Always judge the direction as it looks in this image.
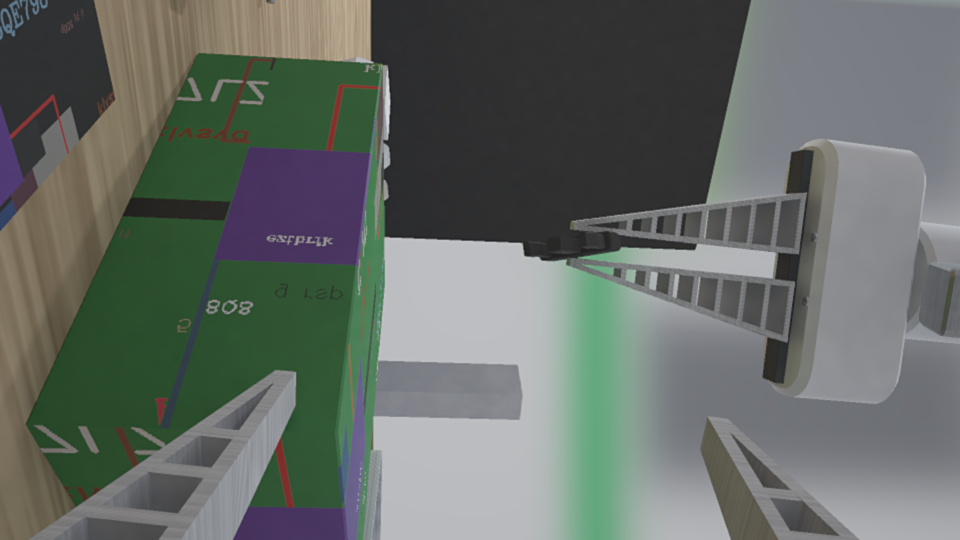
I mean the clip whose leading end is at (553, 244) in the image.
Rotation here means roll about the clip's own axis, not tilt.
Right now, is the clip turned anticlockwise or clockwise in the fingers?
Anticlockwise

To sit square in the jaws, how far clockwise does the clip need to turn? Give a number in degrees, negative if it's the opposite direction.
15
